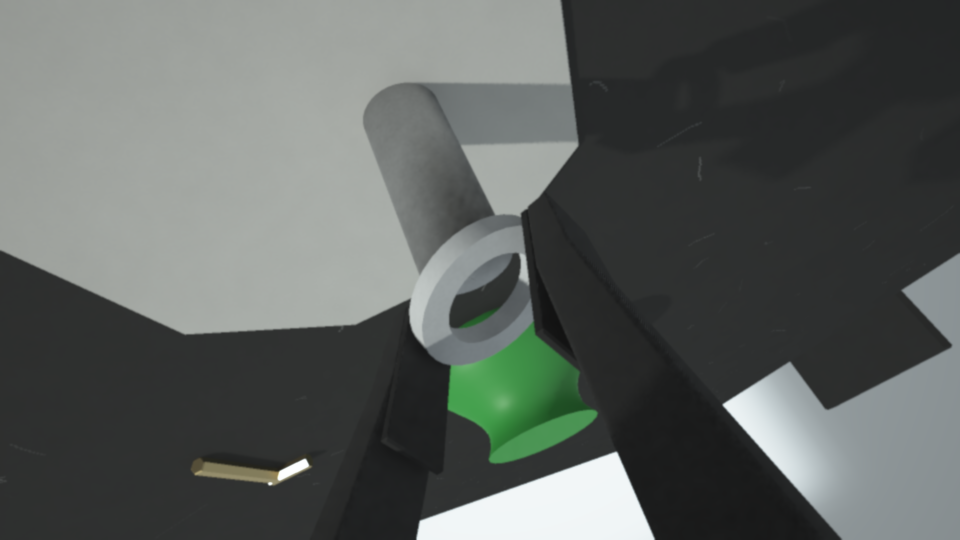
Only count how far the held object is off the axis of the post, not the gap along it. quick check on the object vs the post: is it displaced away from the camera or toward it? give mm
toward the camera, 1.4 mm

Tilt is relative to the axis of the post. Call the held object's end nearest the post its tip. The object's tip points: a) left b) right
a

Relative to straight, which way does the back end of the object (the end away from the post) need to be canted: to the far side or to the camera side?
Far side

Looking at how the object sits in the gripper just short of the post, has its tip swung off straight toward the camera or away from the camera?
Its tip has swung 12.1° away from the camera.

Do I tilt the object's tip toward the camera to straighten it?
Yes.
